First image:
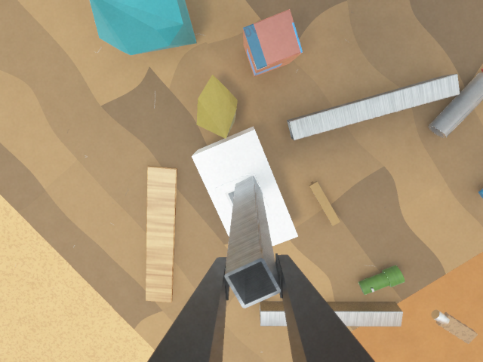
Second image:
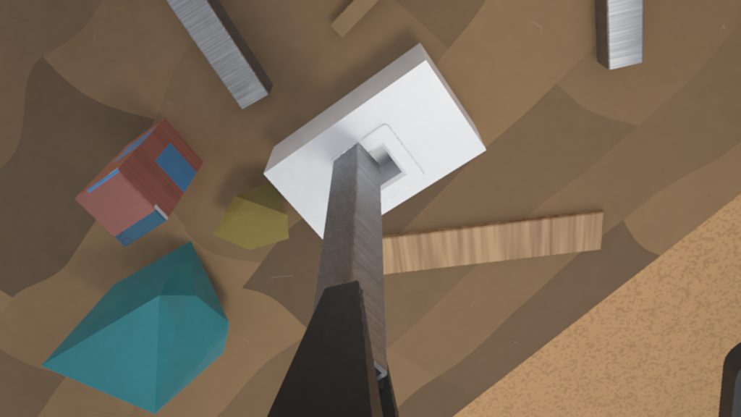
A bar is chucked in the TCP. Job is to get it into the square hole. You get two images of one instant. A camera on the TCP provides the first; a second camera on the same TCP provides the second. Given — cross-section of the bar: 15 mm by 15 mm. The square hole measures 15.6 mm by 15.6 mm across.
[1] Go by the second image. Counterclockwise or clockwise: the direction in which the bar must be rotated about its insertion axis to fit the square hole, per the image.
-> clockwise
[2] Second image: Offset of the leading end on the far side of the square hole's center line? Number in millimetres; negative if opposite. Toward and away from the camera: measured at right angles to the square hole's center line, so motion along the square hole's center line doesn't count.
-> -2.7
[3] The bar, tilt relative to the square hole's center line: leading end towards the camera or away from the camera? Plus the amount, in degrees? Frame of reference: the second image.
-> 0 deg
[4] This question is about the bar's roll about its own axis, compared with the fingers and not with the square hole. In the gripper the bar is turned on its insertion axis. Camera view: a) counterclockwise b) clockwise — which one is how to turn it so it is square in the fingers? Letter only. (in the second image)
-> b
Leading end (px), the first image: [248, 188]
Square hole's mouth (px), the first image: [241, 199]
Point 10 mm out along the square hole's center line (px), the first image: [241, 204]
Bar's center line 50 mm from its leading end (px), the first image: [249, 212]
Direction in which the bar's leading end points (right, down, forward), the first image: [0.01, -0.25, 0.97]
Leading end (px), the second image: [356, 164]
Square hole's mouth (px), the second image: [377, 169]
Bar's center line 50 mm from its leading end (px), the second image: [353, 223]
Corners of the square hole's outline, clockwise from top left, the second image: [352, 166], [381, 146], [402, 173], [373, 191]
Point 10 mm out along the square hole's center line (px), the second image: [377, 179]
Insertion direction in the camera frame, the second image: [0.00, -0.49, 0.87]
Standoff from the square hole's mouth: 0.4 mm
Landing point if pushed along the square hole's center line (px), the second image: [356, 164]
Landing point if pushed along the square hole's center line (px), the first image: [248, 188]
